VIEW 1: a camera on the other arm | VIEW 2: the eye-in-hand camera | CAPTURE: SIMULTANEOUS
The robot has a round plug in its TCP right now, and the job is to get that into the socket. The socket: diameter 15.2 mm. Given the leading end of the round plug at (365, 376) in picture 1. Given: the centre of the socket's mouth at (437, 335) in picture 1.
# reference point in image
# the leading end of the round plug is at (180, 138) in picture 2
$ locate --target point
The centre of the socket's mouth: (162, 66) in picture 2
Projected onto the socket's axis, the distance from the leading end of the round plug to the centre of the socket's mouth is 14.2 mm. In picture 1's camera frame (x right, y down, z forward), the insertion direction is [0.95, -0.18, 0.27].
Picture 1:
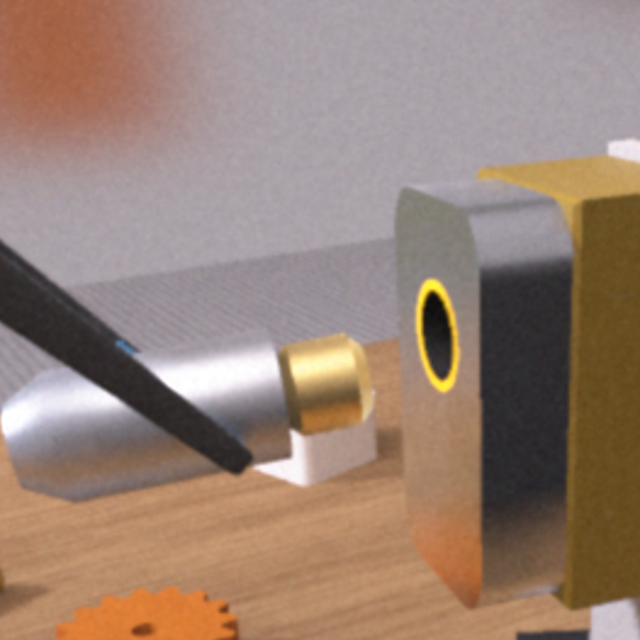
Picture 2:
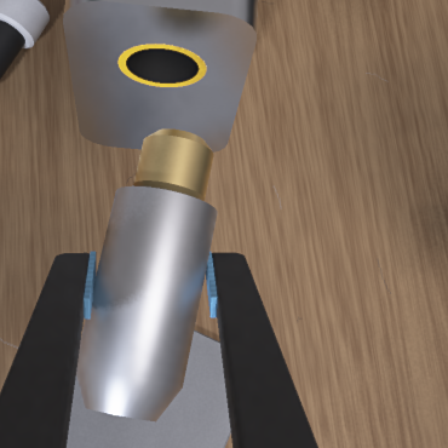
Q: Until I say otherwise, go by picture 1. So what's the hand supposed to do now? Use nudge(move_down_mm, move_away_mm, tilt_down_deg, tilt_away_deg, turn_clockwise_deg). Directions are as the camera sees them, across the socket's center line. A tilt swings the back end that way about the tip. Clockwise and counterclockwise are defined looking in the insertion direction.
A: nudge(-4.8, 3.7, -3, -9, 0)
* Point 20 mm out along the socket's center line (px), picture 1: (320, 352)
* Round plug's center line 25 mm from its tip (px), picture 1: (211, 407)
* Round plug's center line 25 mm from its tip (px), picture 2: (155, 255)
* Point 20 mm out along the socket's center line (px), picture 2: (155, 155)
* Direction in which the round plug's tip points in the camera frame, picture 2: [0.18, -0.95, 0.27]
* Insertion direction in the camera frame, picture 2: [0.04, -0.94, 0.35]
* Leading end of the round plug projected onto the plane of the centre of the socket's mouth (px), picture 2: (185, 76)
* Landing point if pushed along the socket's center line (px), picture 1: (448, 364)
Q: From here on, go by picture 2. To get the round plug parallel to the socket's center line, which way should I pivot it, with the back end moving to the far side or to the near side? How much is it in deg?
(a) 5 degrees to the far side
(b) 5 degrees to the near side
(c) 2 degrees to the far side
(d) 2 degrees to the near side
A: b
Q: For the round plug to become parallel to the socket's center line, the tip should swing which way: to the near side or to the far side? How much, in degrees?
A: 5 degrees to the far side
